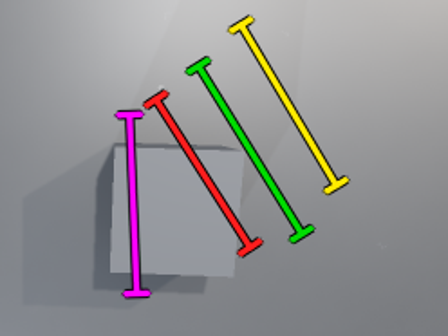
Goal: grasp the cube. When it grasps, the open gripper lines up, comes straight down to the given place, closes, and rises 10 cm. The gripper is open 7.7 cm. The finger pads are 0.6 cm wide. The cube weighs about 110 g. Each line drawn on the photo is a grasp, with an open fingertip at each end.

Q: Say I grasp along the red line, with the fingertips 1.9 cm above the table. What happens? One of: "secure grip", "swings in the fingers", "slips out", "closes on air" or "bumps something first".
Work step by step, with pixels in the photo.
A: Open fingertips: (155, 99) and (250, 247)
Way in: clear.
The fingers overlap it by 3.0 cm from their tips.
They meet a corner or a slope.
That's too steep for friction to hold.
Answer: slips out
